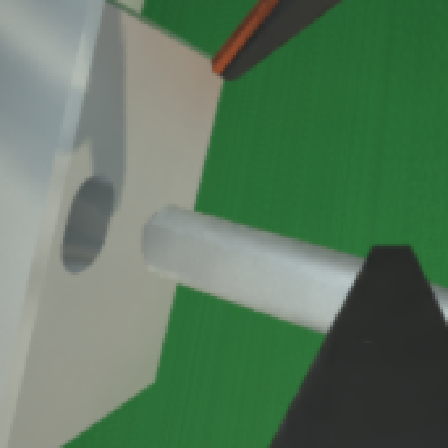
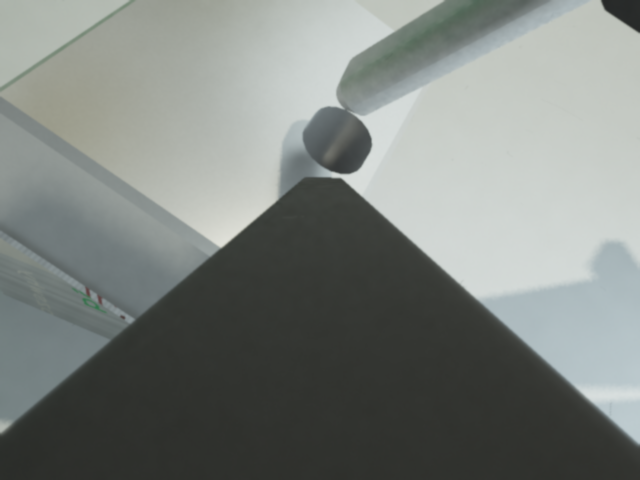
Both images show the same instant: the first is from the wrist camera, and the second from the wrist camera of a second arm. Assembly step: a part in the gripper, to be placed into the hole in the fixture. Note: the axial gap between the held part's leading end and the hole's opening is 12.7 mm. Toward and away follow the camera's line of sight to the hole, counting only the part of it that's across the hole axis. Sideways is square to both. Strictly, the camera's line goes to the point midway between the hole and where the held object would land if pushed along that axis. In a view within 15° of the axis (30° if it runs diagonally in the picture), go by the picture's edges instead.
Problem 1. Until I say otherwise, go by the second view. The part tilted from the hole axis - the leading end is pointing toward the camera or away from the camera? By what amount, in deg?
Away, 1.6°
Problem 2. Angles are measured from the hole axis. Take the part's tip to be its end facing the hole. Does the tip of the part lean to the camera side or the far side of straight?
It leans to the far side, by 1.6°.
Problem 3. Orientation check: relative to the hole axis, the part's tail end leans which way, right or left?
Right
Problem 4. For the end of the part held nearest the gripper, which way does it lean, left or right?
right
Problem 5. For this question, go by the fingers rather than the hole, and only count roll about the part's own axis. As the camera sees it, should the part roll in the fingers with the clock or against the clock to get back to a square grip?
against the clock
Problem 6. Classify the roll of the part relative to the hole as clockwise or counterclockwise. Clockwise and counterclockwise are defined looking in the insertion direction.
Counterclockwise
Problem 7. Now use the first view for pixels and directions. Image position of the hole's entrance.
(89, 223)
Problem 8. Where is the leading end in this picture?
(153, 236)
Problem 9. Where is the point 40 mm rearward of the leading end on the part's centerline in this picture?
(299, 282)
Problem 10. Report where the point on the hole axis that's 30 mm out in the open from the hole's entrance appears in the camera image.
(219, 256)
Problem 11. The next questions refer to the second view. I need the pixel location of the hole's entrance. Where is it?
(338, 139)
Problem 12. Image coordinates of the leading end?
(347, 92)
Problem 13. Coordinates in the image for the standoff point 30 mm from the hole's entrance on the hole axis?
(404, 50)
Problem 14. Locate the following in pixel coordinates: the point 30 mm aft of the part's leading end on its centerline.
(458, 30)
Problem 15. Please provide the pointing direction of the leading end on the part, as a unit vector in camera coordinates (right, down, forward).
[-0.68, 0.22, 0.70]
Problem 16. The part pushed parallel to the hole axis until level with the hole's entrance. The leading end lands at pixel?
(323, 127)
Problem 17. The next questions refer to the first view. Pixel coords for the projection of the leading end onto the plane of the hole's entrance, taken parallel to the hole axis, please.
(100, 223)
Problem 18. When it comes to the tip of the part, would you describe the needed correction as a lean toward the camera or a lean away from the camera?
Toward
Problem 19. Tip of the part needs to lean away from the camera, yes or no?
No
